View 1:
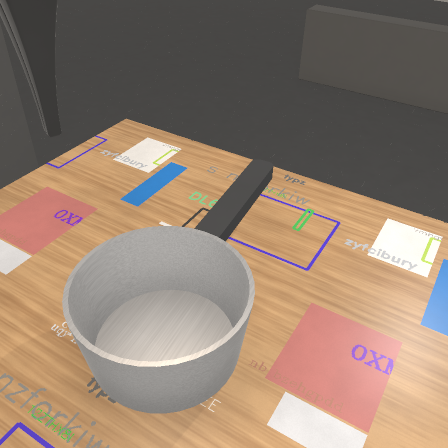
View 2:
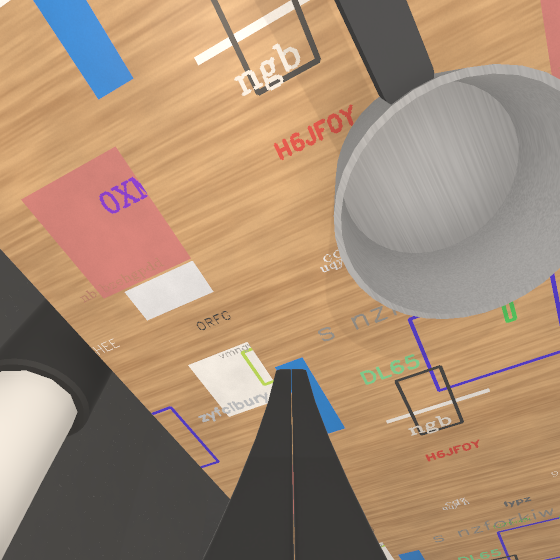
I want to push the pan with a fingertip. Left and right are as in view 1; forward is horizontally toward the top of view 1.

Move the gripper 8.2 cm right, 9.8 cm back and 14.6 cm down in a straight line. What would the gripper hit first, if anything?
The pan
